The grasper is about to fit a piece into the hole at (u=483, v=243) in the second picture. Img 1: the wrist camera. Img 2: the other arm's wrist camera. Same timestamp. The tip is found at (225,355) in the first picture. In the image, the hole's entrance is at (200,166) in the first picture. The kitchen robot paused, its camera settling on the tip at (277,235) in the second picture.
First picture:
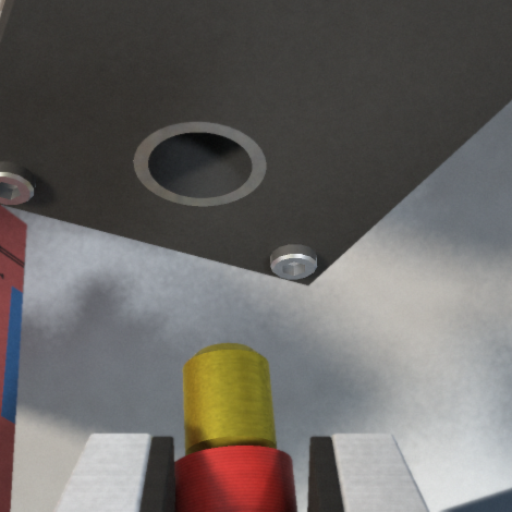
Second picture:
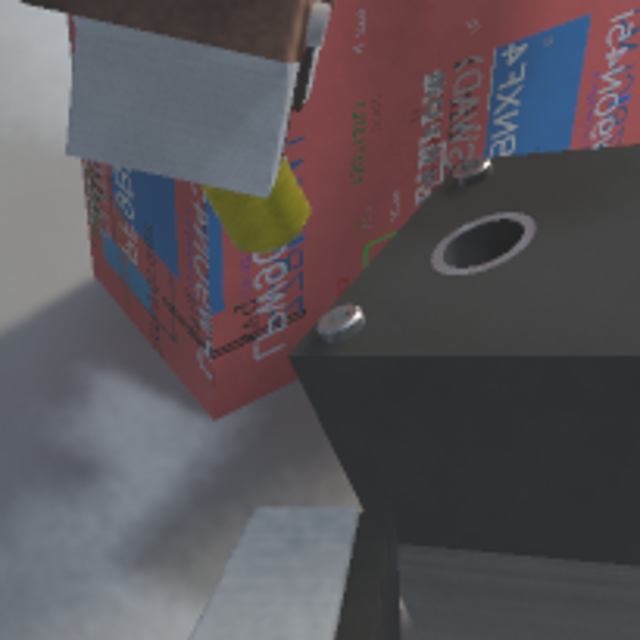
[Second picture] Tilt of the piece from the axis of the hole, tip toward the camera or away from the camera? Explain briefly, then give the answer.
If it were straight, the piece would be seen about 67° from end-on
It's seen about 64° from end-on
Its back end leans 67 - 64 = 3° toward the camera, so its tip points away from the camera
Answer: away
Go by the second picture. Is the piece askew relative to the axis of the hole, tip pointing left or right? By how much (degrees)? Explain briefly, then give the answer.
Tip at (277,235)
10 mm back along its center line: (243,174)
If it were straight, that would be at (247,170)
The difference has a component of 3.8 px left
At about 7.93 px/mm, that's 3.8 / 7.93 = 0.5 mm
Its back end leans asin(0.5 / 10) = 3° that way, so its tip points right
Answer: right, 3°
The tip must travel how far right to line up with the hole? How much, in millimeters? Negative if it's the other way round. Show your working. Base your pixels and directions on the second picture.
Tip at (277,235), hole at (483,243)
Gap along the axis ≈ 11.2 mm
Pushed straight in, it lands at (310,305)
Its miss has a component of 183.0 px left
Scale that way ≈ 7.51 px/mm
Offset = 183.0 / 7.51 = 24.4 mm
Answer: 24.4
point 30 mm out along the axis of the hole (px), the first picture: (189,426)
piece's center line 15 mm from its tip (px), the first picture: (232,474)
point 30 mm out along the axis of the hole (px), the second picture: (402,45)
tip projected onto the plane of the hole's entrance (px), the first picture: (226,280)
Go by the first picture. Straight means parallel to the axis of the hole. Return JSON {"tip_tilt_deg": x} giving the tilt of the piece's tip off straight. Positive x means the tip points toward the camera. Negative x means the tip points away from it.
{"tip_tilt_deg": 2}
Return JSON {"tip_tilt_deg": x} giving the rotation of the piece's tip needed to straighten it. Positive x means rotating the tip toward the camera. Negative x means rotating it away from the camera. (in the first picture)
{"tip_tilt_deg": -2}
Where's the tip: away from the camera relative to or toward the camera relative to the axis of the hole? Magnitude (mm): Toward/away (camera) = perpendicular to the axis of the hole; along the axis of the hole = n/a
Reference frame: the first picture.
away, 24.5 mm
